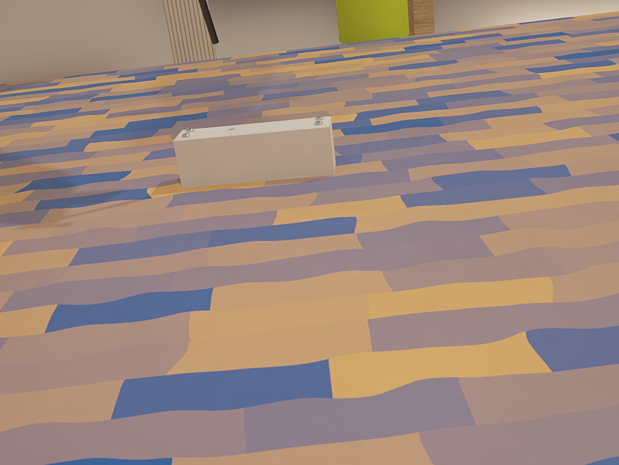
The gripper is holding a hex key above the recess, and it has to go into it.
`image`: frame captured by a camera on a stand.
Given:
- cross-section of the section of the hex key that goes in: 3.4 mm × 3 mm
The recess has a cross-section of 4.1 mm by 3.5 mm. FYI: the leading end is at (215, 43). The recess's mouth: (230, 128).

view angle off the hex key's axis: 78.4°
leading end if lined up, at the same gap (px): (216, 42)
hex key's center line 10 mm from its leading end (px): (209, 22)
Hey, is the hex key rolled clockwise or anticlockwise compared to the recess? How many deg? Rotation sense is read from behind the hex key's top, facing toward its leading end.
Can't tell exactly from this view: probably between 55.0° clockwise and 8.0° anticlockwise. A closer look or another angle would help.
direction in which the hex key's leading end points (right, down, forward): [0.25, 0.85, 0.47]
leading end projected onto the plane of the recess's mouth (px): (229, 130)
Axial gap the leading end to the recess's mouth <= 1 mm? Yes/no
no
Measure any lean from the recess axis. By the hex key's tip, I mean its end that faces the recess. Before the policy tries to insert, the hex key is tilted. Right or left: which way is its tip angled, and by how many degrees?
Right, 8.8 degrees
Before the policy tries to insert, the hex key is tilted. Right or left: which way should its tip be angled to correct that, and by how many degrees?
Left, 8.8 degrees
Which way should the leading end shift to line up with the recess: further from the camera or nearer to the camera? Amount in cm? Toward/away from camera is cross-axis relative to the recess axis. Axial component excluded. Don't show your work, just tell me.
0.23 cm further
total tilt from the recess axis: 9.7°
